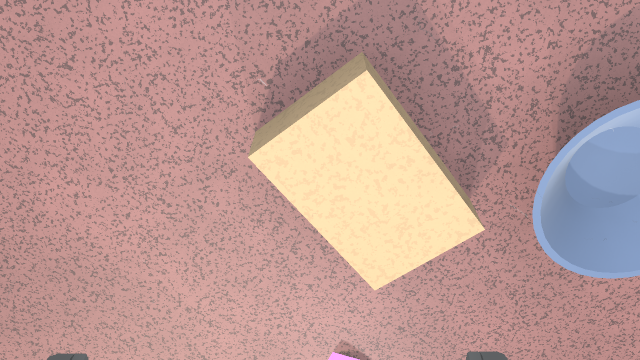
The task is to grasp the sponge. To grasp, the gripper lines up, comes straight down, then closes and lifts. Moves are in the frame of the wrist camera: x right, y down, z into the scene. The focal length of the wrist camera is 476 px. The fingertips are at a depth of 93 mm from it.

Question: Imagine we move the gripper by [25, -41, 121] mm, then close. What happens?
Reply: A finger hits the sponge on the way in.
